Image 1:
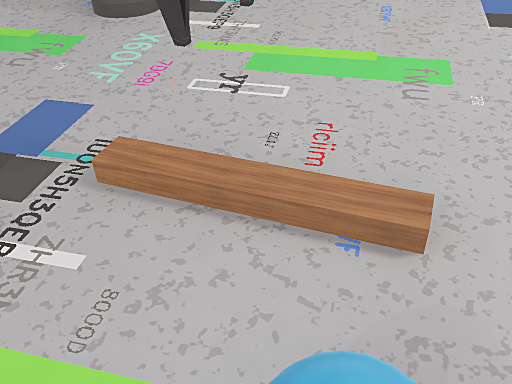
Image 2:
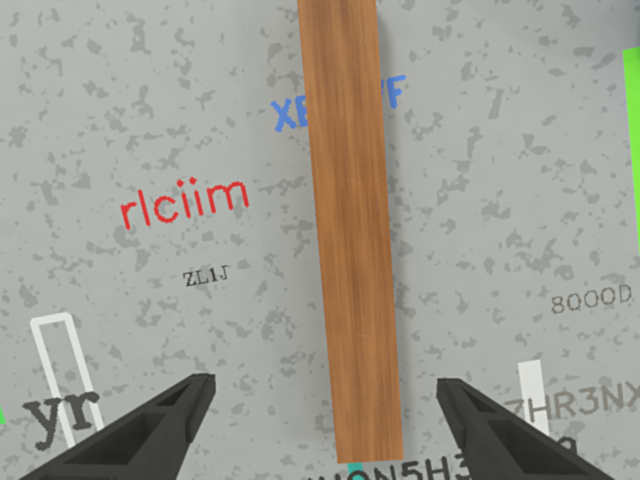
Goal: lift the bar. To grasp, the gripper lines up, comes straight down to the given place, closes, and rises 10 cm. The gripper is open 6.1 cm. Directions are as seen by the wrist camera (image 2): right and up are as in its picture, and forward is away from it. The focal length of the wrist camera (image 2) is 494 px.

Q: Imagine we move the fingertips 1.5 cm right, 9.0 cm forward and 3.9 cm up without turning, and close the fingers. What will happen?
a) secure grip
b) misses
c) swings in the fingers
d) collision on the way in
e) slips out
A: a

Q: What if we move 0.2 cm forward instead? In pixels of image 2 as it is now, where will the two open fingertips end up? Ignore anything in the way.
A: (217, 381) and (434, 385)

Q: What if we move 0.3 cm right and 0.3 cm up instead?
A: (225, 371) and (445, 375)
